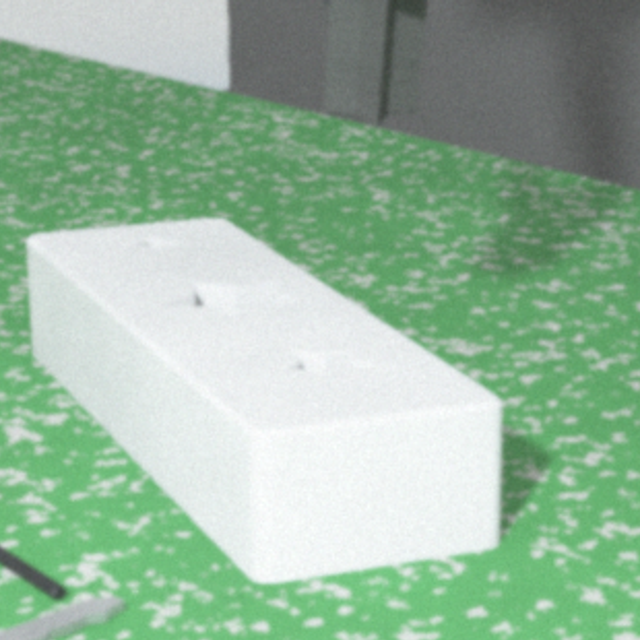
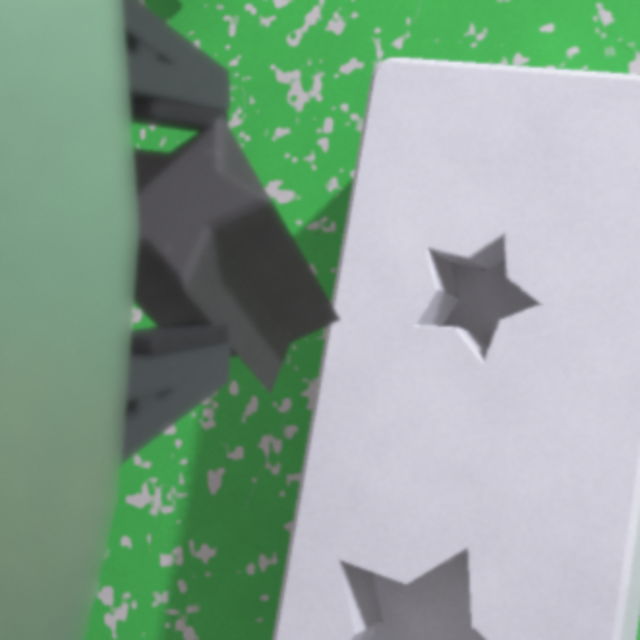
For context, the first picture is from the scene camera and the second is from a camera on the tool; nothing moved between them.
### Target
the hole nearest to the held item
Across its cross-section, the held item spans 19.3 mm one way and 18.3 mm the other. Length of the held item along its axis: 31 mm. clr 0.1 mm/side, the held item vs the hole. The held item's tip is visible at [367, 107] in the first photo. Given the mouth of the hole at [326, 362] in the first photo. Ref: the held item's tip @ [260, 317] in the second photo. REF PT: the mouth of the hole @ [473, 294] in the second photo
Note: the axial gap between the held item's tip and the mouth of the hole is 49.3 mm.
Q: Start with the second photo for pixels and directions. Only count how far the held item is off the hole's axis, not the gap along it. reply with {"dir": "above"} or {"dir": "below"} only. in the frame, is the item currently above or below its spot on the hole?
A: {"dir": "below"}

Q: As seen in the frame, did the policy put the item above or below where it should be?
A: Below

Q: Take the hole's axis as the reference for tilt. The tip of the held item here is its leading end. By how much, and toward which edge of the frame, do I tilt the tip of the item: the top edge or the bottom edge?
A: 18° toward the top edge

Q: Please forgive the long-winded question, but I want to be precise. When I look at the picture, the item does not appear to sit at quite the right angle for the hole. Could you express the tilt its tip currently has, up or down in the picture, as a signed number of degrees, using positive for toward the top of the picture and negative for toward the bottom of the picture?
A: -18°

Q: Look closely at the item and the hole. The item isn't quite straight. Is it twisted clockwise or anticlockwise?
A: anticlockwise

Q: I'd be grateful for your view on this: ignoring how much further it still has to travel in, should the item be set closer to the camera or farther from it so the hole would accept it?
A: closer

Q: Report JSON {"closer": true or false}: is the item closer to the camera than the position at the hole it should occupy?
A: {"closer": false}
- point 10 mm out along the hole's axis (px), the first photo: [326, 314]
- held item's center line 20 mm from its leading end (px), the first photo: [374, 15]
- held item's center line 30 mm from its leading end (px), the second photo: [176, 201]
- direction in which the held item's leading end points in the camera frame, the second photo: [0.25, 0.45, 0.86]
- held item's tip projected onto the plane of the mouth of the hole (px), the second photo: [381, 346]
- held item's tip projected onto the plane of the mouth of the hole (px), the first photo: [367, 342]

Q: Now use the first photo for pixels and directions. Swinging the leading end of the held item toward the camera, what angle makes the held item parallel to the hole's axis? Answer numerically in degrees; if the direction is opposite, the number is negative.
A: 17
